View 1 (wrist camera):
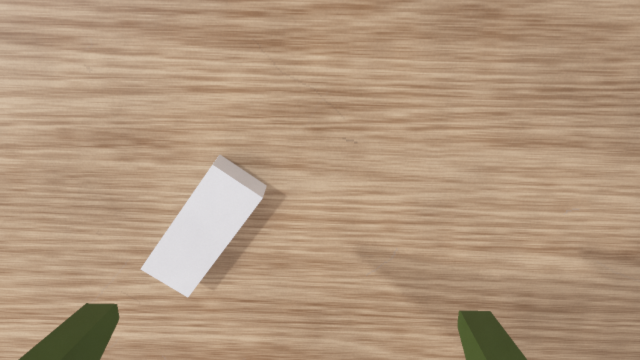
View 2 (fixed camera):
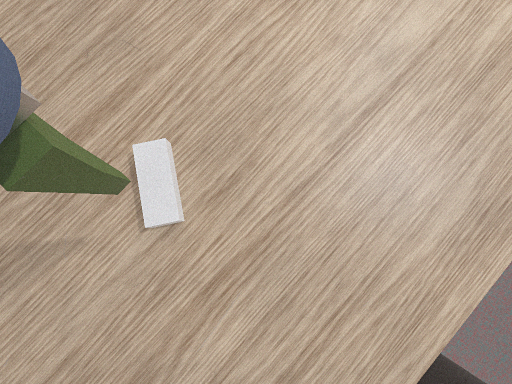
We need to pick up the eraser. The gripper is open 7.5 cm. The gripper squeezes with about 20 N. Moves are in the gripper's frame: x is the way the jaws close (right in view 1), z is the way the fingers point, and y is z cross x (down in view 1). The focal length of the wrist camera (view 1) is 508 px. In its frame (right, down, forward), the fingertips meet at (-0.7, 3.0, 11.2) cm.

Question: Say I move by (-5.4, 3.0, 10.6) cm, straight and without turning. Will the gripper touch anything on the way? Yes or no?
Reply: Yes
